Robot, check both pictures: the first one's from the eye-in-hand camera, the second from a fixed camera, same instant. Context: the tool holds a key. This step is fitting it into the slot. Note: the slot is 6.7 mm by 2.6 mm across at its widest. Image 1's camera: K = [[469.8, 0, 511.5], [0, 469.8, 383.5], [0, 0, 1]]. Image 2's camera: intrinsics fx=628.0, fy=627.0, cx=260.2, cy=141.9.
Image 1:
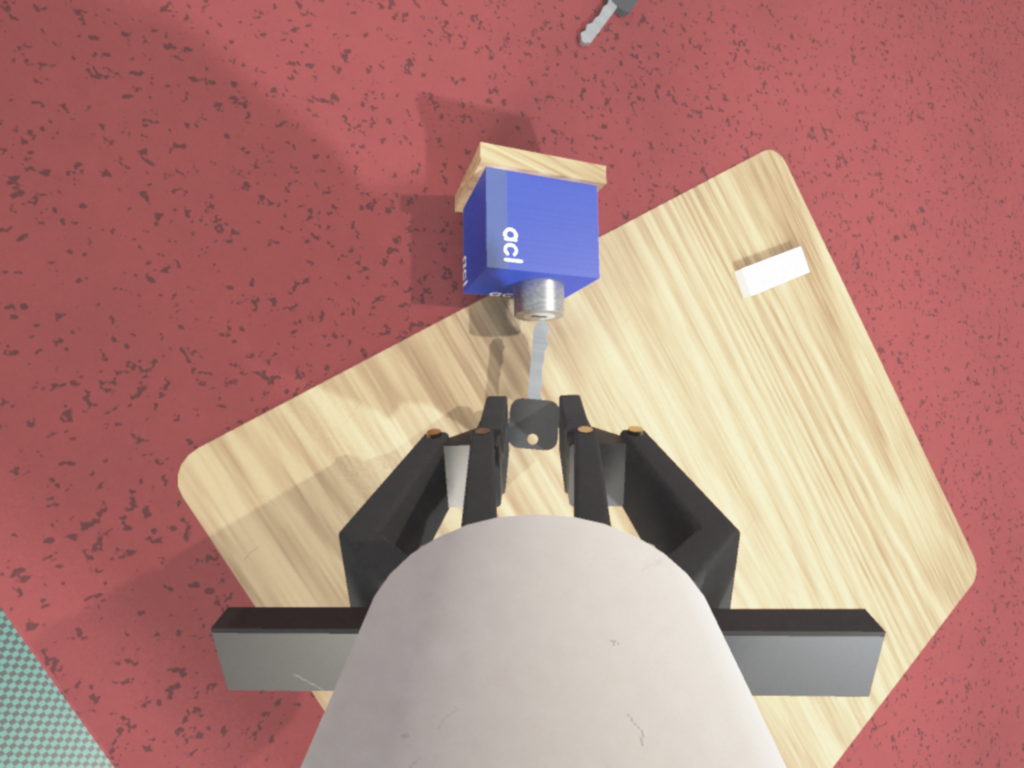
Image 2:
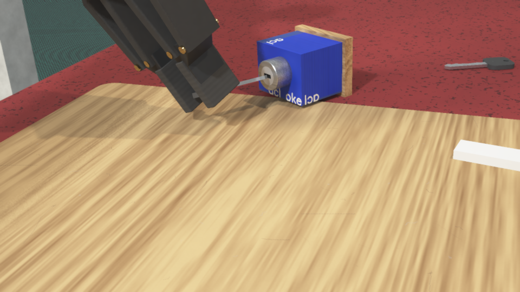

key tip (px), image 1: [542, 321]
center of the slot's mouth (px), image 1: [539, 316]
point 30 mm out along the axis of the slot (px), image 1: [540, 393]
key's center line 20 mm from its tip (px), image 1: [538, 371]
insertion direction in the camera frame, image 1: [-0.01, -1.00, 0.08]
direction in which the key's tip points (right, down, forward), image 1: [0.09, -0.99, 0.11]
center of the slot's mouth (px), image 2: [267, 75]
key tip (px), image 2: [266, 76]
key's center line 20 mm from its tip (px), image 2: [239, 83]
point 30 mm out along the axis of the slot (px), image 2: [229, 87]
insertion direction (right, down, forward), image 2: [0.78, -0.30, 0.55]
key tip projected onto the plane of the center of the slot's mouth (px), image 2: [268, 76]
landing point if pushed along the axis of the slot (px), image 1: [542, 316]
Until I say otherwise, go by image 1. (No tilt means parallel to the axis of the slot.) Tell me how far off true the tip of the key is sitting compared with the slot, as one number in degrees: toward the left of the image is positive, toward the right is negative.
-6°
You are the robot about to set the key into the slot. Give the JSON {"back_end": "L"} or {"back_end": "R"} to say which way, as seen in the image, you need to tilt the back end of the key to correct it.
{"back_end": "R"}
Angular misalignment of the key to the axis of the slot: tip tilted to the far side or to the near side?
far side
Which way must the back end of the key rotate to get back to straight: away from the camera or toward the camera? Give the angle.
Away from the camera, 2°
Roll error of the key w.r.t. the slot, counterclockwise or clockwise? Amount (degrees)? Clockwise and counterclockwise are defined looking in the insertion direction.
counterclockwise, 22 degrees
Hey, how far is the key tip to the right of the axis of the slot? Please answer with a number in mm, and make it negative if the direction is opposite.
1.2
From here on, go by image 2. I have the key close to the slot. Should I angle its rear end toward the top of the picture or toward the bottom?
Bottom
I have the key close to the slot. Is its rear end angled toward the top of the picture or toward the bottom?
Top
